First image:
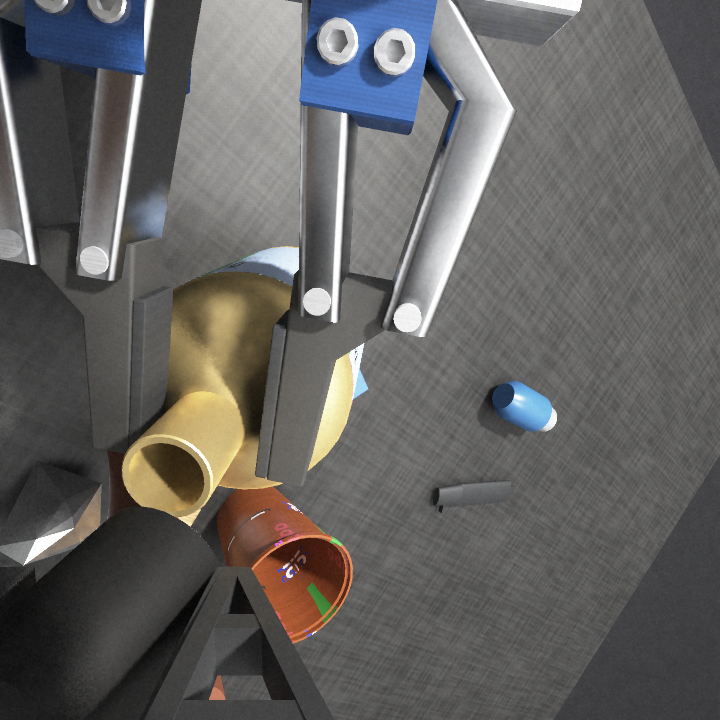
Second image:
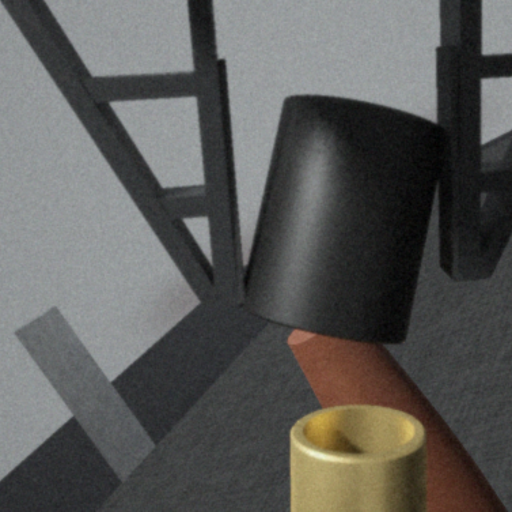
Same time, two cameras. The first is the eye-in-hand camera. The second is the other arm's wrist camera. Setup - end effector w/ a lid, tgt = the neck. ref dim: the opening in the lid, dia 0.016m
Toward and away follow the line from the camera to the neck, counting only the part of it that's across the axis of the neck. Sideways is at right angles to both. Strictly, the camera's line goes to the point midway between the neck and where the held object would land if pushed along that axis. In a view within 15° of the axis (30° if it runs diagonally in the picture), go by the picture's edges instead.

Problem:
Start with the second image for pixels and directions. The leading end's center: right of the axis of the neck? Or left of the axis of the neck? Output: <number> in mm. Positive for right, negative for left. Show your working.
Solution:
Leading end at (322, 322), neck at (358, 429)
Gap along the axis ≈ 10.0 mm
Pushed straight on, it lands at (323, 403)
Its miss has a component of 34.6 px left
Scale that way ≈ 8.51 px/mm
Offset = 34.6 / 8.51 = 4.1 mm
So: -4.1
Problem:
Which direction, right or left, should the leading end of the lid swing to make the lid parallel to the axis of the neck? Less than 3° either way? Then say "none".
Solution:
Right
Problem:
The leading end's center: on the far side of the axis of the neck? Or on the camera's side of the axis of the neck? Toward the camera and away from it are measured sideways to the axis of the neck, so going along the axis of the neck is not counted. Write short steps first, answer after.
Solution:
The second image: leading end at (322, 322), neck at (358, 429)
The first image: leading end at (163, 564), neck at (166, 477)
Let g be the gap along the axis, d the offset away from the second image's camera, and s the offset to the right in the second image
s ≈ -4.1 mm
In the second image it looks 12.2 mm out along the axis: 0.92 g + 0.38 d + 0.01 s = 12.2
In the first image it looks 7.6 mm across the axis (right is positive): 0.52 d - 0.86 s = 7.6
Solving: g = 10.1 mm, d = 7.8 mm
So: Far side
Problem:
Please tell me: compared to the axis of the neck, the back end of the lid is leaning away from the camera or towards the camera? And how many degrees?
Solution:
Away, 7°
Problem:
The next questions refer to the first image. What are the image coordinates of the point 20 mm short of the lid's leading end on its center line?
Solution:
(54, 688)
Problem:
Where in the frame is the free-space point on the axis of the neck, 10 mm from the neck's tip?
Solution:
(137, 513)
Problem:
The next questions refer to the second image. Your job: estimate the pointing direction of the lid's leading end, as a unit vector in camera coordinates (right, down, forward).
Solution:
[-0.21, 0.98, -0.08]
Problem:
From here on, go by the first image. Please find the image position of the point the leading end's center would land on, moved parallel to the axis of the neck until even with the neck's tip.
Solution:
(188, 523)
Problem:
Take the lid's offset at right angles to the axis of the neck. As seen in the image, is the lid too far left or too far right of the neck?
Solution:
Too far right
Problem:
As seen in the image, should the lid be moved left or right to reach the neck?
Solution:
Left
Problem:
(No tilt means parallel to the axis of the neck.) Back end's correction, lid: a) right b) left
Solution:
a
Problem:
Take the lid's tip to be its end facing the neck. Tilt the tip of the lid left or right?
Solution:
Left
